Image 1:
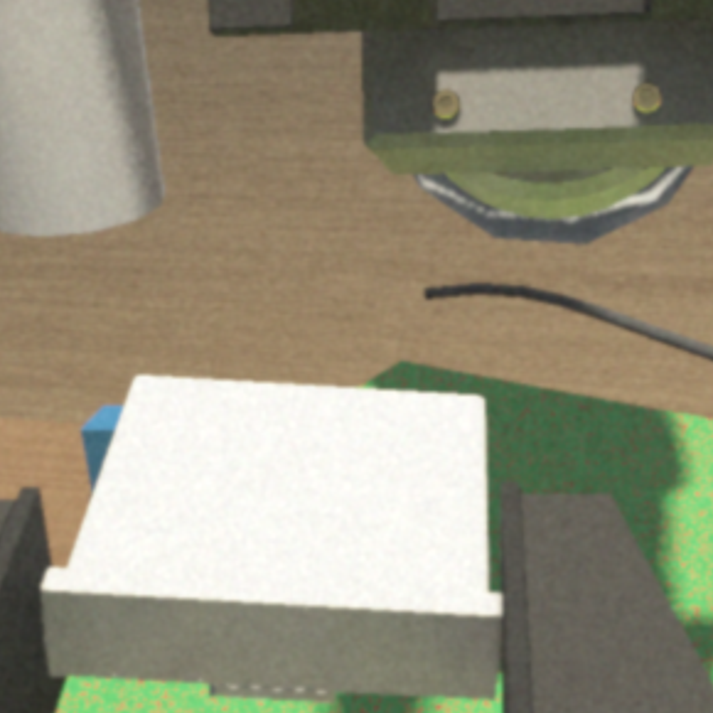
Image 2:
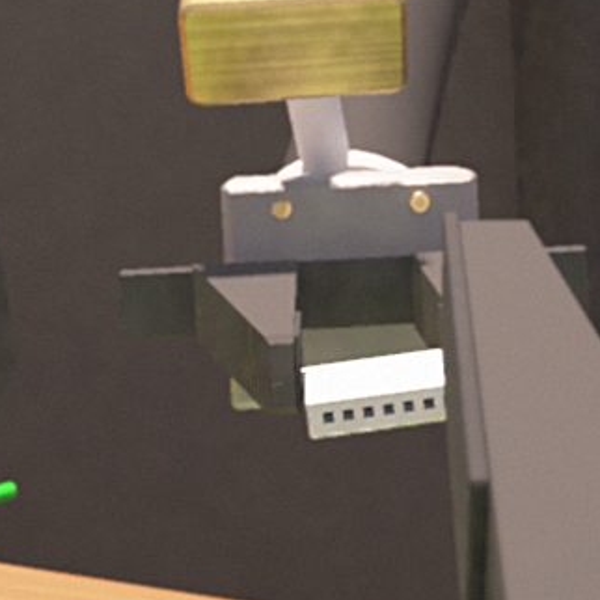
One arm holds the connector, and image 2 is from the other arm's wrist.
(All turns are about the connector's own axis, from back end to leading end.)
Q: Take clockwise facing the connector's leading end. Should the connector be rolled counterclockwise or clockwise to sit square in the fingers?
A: Clockwise
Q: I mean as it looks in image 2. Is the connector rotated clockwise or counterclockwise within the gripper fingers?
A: Counterclockwise
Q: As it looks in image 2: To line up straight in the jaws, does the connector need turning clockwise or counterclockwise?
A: Clockwise
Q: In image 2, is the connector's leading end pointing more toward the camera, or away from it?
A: Toward
